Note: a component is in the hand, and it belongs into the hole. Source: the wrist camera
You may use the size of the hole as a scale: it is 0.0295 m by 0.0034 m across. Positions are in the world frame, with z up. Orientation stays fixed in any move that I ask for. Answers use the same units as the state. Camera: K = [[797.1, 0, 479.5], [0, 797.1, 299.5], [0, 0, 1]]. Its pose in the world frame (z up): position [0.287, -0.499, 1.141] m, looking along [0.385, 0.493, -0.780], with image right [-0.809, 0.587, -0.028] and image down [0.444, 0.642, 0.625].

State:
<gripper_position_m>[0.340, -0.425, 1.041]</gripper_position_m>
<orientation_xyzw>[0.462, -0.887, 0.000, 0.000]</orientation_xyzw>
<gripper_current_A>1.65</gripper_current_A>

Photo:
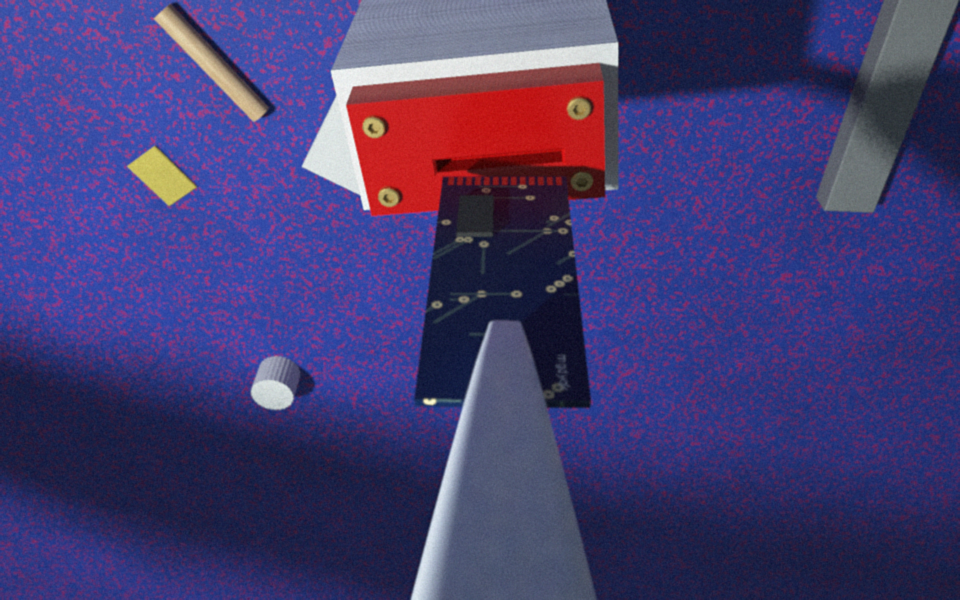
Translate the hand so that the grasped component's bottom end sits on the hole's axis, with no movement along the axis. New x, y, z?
[0.341, -0.426, 1.041]
